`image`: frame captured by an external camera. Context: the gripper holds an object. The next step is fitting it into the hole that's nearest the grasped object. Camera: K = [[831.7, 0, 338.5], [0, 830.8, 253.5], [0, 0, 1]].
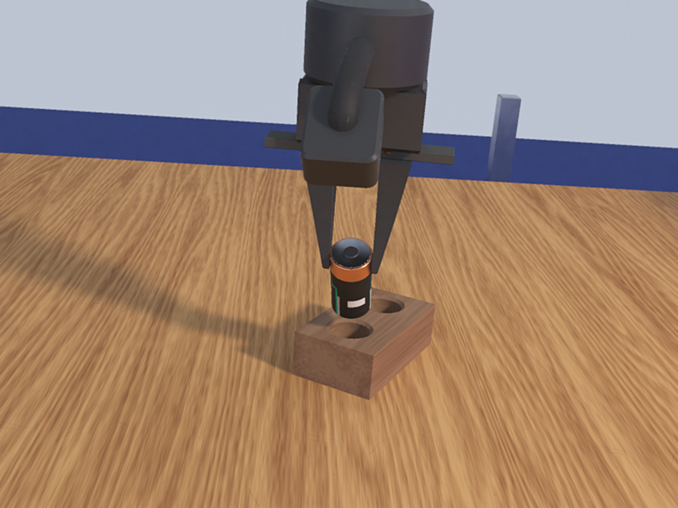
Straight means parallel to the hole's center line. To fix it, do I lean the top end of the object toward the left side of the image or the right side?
Right side

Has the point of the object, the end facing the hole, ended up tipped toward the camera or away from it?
Away from it

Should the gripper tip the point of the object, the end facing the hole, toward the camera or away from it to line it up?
Toward the camera

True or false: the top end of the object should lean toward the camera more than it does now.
False
